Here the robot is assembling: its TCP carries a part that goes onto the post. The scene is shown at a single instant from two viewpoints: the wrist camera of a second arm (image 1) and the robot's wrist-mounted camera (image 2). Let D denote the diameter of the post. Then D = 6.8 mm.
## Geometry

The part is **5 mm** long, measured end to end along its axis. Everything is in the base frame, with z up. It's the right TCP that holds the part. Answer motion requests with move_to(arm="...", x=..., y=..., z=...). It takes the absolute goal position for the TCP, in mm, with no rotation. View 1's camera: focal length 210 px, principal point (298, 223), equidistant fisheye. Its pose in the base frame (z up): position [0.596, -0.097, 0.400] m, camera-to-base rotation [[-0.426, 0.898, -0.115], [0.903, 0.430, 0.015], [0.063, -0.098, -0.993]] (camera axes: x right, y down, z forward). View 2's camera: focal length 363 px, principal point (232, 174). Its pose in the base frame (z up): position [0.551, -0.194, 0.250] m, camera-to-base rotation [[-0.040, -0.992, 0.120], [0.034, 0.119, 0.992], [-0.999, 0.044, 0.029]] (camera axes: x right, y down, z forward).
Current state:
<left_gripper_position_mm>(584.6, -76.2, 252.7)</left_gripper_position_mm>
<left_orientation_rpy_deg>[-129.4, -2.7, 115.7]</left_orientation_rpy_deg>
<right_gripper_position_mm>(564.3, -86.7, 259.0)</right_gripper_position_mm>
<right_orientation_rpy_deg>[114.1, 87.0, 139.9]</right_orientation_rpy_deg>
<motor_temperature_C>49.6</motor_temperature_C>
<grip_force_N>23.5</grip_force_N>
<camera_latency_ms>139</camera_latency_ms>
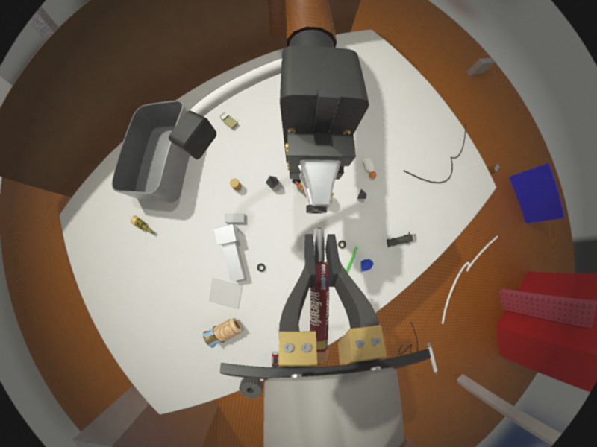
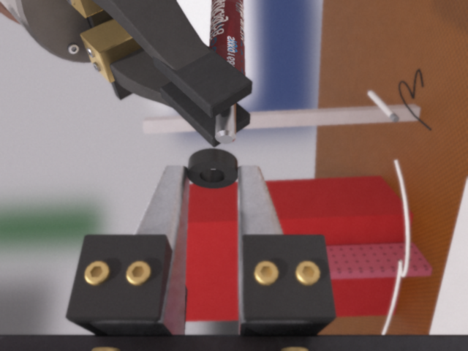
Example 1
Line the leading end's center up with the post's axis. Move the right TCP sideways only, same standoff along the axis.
move_to(arm="right", x=563.2, y=-84.6, z=255.5)
